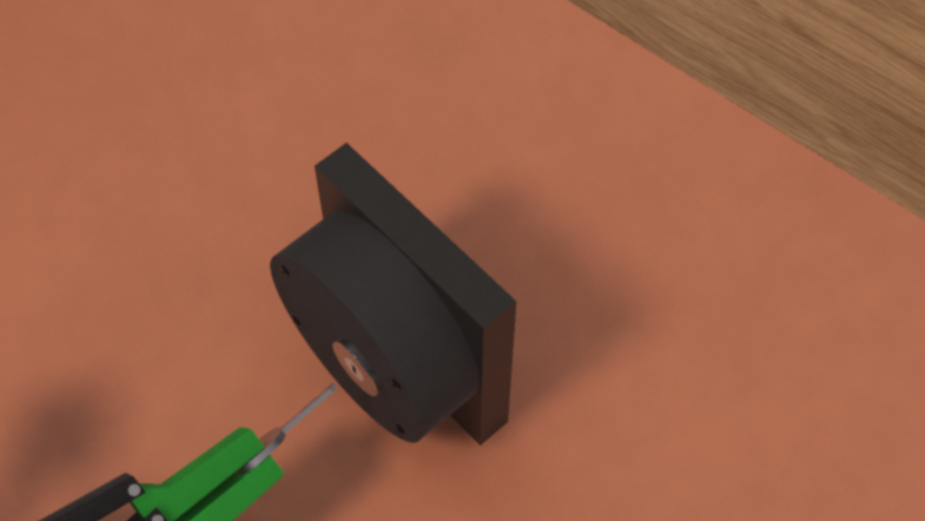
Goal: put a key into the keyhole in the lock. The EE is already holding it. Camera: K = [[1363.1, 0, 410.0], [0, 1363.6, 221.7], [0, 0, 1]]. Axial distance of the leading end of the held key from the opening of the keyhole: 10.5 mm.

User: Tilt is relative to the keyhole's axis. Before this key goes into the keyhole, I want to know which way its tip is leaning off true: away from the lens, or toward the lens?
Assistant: Toward the lens

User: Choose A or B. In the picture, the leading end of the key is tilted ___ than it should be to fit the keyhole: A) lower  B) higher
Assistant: B

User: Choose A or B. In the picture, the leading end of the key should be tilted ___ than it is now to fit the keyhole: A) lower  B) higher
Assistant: A

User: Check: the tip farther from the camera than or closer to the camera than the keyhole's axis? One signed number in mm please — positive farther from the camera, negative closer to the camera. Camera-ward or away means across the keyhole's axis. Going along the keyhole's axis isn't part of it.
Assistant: 0.0

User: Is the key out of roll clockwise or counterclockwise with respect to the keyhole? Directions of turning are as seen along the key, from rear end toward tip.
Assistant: Clockwise

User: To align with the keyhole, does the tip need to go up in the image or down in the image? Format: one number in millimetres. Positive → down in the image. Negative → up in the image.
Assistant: 0.0
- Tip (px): x=335, y=385
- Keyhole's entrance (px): x=354, y=369
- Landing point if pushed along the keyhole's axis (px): x=354, y=369
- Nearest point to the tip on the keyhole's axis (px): x=335, y=385
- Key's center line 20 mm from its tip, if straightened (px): x=297, y=414
